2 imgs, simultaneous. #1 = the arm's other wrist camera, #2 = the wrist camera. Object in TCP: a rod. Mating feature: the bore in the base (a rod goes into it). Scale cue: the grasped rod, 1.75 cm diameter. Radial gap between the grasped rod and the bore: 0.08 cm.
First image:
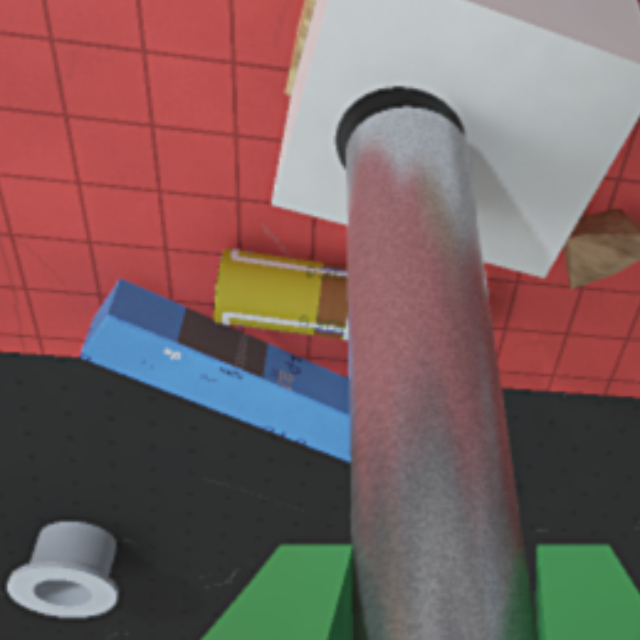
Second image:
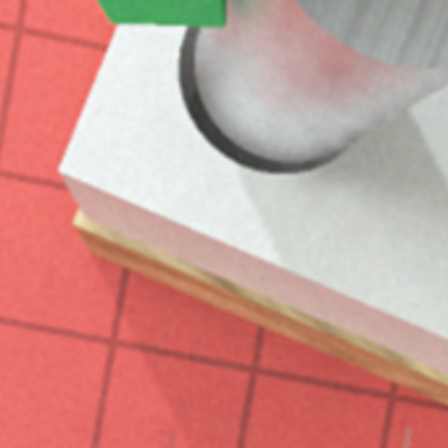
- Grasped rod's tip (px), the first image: (407, 157)
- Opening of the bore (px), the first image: (401, 145)
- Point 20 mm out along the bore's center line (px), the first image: (399, 231)
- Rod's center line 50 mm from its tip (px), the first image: (431, 457)
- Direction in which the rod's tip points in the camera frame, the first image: [-0.11, -0.79, 0.60]
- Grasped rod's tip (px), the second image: (289, 66)
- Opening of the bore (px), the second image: (279, 72)
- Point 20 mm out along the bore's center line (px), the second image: (283, 24)
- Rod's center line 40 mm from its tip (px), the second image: (328, 15)
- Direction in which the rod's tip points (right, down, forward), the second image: [-0.19, -0.17, 0.97]
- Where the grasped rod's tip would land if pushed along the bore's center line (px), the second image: (288, 73)
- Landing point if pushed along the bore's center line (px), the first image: (407, 145)

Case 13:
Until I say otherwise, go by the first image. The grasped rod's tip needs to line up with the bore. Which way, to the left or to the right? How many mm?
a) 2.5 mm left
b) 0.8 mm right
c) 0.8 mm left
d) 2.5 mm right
c

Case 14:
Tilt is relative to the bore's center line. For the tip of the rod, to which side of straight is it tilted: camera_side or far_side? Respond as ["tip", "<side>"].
["tip", "camera_side"]

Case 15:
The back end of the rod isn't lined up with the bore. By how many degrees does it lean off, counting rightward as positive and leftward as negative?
+4°

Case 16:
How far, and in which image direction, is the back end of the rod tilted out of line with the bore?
4° to the right

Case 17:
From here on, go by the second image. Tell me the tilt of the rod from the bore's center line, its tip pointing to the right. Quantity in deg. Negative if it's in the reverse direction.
-3

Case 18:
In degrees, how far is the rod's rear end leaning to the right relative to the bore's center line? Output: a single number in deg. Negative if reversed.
+3
